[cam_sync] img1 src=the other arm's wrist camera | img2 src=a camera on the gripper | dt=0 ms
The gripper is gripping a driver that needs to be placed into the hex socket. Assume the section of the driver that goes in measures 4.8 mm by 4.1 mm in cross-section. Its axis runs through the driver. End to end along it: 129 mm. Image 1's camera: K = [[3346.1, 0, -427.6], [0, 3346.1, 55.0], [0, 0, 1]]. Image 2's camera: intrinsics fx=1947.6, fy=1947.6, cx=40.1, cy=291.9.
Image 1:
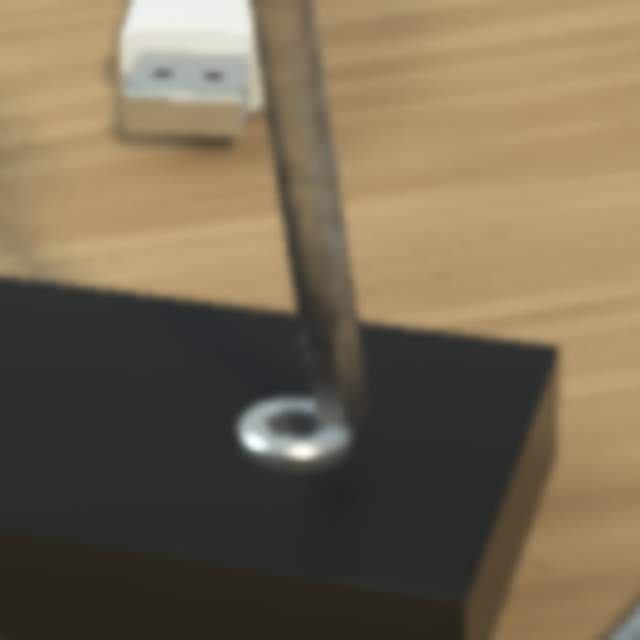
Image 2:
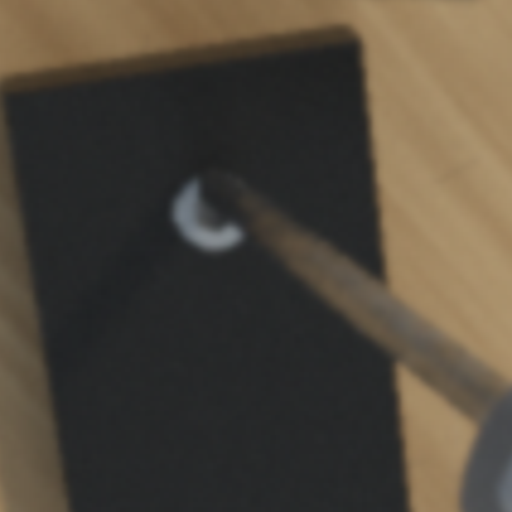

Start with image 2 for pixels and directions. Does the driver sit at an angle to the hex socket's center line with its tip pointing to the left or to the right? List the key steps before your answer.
Tip at [213, 185]
50 mm back along its center line: [397, 328]
If it were straight, that would be at [261, 322]
The difference has a component of 128.1 px to the right
At about 10.96 px/mm, that's 128.1 / 10.96 = 11.7 mm
Its back end leans asin(11.7 / 50) = 14° that way, so its tip points to the left
So: Left
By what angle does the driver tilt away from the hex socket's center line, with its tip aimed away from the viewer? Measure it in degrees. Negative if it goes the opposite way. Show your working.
Tip at [213, 185]
50 mm back along its center line: [397, 328]
If it were straight, that would be at [261, 322]
The difference has a component of 56.1 px away from the viewer
At about 10.21 px/mm, that's 56.1 / 10.21 = 5.5 mm
Its back end leans asin(5.5 / 50) = 6° that way, so its tip points toward the viewer
So: -6
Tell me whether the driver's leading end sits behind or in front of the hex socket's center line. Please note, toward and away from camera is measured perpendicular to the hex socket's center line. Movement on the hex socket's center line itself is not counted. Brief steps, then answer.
Image 2: tip at [213, 185], hex socket at [215, 212]
Image 1: tip at [341, 412], hex socket at [295, 423]
Let g be the gap along the axis, d the offset away from image 2's camera, and s the offset to the right in image 2
s ≈ 0.8 mm
In image 2 it looks -3.1 mm out along the axis: 0.28 g + 0.96 d - 0.01 s = -3.1
In image 1 it looks 1.0 mm out along the axis: 0.87 g + 0.02 d - 0.49 s = 1.0
Solving: g = 1.7 mm, d = -3.7 mm
So: In front
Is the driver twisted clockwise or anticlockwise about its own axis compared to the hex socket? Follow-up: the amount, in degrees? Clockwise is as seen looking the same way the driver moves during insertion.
Can't tell exactly from this view: probably between 13 degrees clockwise and 15 degrees anticlockwise. I'd look again from closer, or from another side.
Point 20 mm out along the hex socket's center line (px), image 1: [296, 202]
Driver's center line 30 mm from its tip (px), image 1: [298, 120]
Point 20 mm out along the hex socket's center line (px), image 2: [231, 261]
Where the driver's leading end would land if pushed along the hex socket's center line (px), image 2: [211, 181]
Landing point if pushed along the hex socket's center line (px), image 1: [341, 430]
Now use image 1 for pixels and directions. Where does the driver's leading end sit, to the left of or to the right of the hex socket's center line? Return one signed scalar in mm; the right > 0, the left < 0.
3.7
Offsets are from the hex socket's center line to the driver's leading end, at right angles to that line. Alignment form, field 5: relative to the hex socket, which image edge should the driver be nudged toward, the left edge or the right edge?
Left edge
